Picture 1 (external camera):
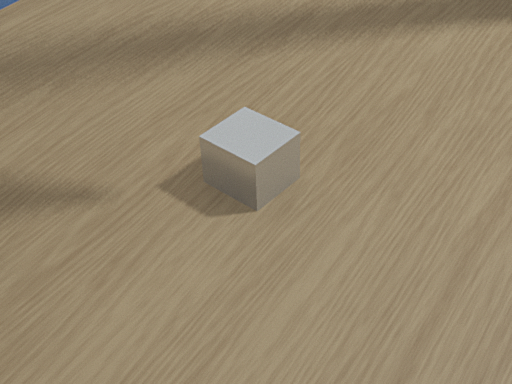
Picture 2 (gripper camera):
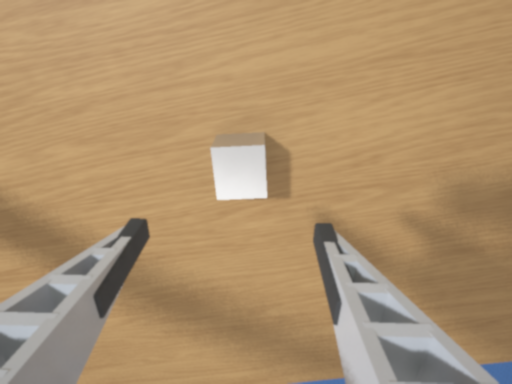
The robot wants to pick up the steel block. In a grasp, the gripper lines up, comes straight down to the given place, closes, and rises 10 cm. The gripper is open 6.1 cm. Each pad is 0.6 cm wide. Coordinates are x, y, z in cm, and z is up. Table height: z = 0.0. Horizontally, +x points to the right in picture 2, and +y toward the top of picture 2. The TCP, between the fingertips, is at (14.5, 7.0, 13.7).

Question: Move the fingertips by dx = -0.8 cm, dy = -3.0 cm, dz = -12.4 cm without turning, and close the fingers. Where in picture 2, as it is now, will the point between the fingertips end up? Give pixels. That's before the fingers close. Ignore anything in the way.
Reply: (236, 171)

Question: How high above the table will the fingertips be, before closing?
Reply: 1.3 cm

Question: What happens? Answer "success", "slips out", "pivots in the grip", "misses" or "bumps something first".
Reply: success

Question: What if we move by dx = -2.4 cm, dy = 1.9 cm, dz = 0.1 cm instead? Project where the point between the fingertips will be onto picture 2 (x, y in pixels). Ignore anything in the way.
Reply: (157, 185)

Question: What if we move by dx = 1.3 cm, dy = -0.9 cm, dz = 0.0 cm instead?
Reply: (267, 250)

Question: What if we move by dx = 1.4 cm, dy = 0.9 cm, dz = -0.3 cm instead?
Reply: (268, 205)

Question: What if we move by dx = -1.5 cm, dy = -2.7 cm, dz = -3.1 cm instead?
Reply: (208, 238)
